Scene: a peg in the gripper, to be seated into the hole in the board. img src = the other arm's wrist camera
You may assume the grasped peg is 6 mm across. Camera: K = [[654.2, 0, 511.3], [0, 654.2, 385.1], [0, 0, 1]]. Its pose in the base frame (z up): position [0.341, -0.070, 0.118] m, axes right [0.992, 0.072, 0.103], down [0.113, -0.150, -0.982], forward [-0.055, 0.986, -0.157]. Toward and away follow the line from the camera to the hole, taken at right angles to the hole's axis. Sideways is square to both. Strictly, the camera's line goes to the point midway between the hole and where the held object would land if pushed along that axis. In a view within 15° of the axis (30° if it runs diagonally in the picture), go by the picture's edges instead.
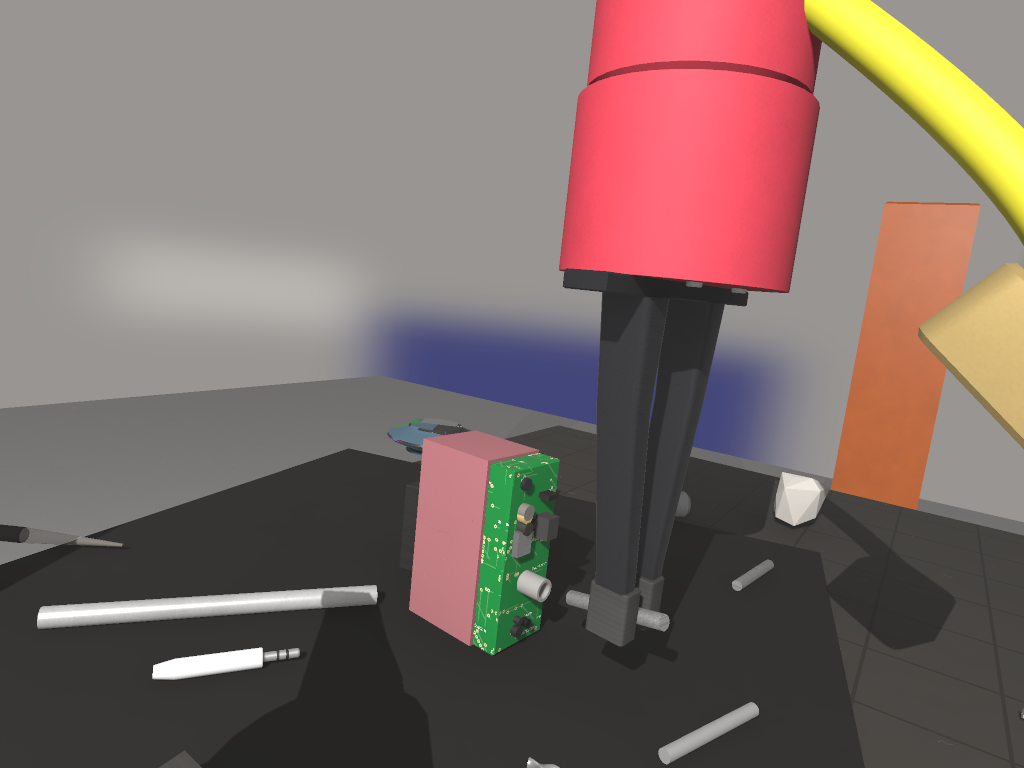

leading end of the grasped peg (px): (570, 597)
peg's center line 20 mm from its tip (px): (607, 607)

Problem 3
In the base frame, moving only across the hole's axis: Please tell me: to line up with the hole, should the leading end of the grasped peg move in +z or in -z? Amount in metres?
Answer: 0.0012 m -z
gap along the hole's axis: 0.0120 m

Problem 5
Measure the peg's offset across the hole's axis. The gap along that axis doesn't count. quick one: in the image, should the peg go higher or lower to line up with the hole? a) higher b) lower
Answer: b

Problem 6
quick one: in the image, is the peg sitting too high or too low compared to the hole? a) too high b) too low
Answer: a
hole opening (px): (544, 590)

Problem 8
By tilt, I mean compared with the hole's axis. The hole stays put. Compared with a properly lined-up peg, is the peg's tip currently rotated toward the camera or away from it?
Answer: The tip is rotated 16° away from the camera.

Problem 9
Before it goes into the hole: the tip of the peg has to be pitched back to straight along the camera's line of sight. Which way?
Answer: Toward the lens

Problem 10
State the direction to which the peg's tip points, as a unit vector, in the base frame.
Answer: [-0.67, 0.70, -0.24]

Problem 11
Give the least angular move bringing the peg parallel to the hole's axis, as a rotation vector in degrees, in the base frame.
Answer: [8, 11, 10]

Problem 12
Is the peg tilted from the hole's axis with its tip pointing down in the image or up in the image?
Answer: down

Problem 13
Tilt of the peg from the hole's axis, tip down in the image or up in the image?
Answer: down

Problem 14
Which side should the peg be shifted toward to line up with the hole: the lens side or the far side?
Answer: the lens side

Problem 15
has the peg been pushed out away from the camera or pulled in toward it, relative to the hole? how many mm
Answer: pushed out away from the camera, 1.4 mm
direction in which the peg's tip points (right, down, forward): [-0.64, 0.06, 0.77]
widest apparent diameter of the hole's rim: 15 px
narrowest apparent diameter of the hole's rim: 8 px
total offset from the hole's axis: 0.0026 m
